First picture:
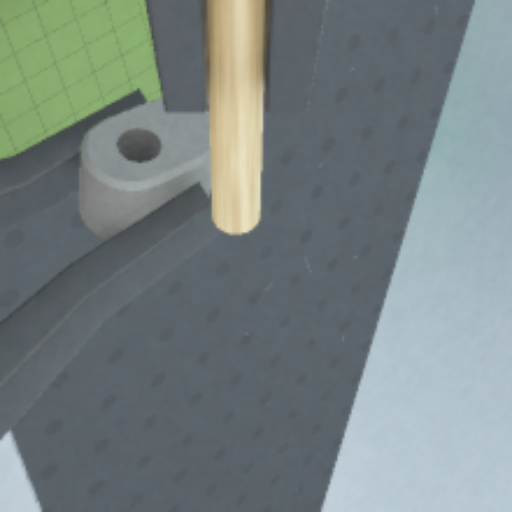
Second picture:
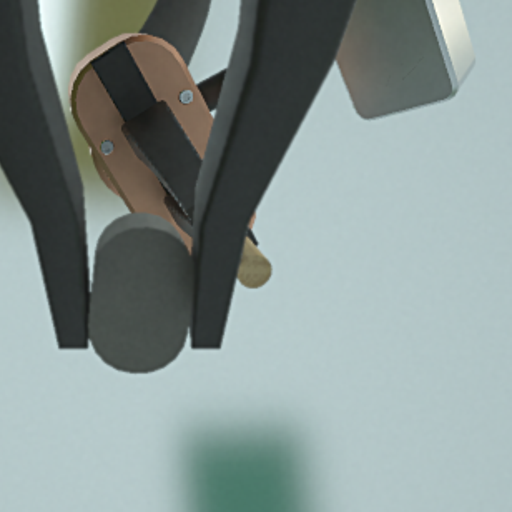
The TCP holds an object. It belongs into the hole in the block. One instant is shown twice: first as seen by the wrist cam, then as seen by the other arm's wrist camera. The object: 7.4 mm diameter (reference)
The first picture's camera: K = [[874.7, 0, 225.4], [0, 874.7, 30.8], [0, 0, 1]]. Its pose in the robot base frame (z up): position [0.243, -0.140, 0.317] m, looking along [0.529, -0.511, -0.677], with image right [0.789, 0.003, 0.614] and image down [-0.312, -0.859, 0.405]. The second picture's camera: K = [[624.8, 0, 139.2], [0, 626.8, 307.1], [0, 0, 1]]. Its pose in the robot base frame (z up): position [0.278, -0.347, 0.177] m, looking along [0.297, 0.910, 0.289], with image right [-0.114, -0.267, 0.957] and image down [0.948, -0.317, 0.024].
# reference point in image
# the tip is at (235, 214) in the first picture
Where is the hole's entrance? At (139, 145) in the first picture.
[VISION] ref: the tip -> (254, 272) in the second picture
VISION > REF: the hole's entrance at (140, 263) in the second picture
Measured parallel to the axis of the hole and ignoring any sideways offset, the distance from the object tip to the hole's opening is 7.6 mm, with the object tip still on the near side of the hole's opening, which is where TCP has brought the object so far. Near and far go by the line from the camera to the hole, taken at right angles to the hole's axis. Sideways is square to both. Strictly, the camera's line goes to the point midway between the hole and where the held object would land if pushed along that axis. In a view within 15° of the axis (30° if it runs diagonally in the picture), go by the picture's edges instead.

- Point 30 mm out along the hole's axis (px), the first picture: (154, 14)
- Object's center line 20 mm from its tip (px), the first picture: (236, 124)
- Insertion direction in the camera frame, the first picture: [-0.14, 0.75, 0.65]
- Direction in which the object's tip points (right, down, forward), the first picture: [0.01, 0.76, 0.65]
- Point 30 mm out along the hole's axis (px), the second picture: (134, 233)
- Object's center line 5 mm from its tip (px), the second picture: (248, 263)
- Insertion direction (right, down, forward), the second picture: [0.05, 0.30, -0.95]
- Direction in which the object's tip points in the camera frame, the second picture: [0.13, 0.41, -0.90]
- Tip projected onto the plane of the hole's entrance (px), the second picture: (263, 281)
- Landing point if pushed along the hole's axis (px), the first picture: (228, 243)

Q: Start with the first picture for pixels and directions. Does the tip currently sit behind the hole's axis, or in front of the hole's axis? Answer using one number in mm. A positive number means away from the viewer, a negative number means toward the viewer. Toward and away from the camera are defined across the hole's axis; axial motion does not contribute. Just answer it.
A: -17.2

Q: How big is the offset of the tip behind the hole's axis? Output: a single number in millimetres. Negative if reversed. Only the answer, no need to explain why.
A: -17.2

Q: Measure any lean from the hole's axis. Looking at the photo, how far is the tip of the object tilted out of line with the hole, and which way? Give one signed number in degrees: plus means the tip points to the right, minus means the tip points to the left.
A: 8°

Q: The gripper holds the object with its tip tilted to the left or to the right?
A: The tip is tilted to the right.
